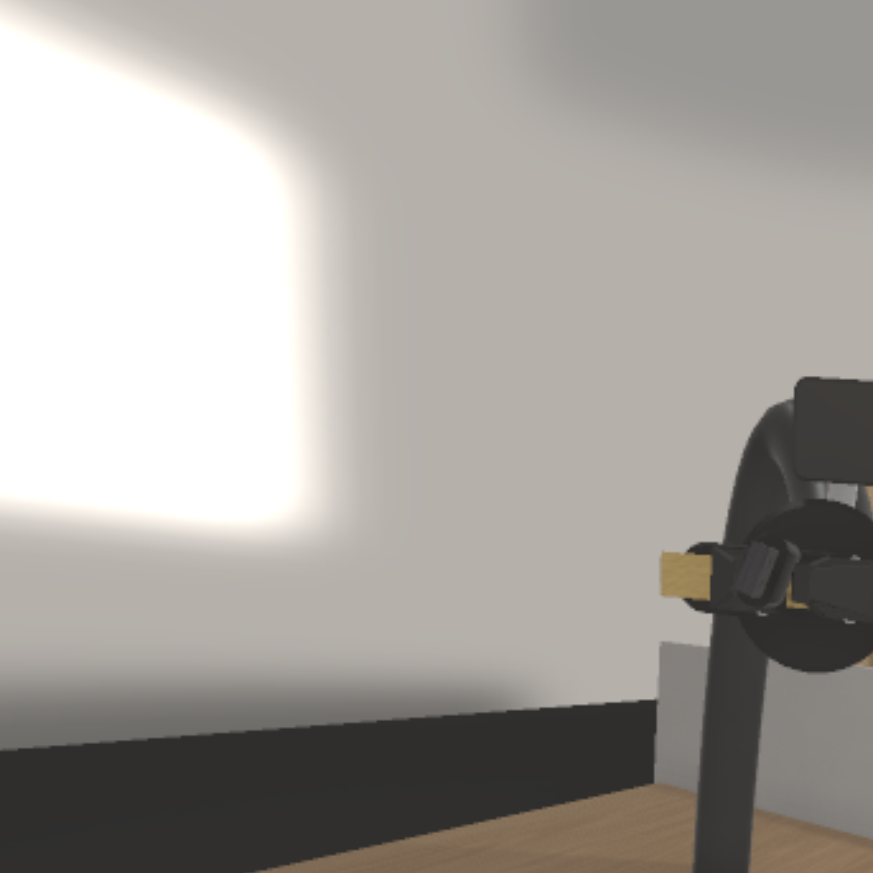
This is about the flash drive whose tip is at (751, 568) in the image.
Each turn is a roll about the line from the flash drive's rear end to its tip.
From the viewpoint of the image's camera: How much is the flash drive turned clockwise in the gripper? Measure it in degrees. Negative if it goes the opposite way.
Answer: 18
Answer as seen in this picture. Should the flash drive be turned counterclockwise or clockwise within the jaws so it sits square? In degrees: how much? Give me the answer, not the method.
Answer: Counterclockwise, 18 deg
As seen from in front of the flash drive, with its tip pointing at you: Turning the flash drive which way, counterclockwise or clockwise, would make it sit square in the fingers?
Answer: Counterclockwise
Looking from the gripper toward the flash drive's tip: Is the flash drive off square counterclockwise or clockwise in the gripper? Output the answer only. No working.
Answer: Counterclockwise
